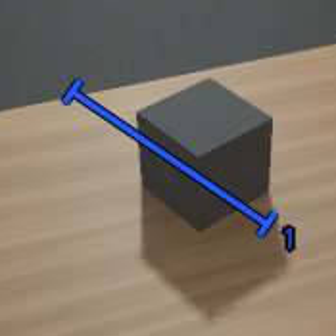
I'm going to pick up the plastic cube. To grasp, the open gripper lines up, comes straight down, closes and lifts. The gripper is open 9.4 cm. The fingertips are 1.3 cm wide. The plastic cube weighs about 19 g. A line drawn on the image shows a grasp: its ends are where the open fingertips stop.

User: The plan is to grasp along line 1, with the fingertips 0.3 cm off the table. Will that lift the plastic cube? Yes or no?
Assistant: Yes
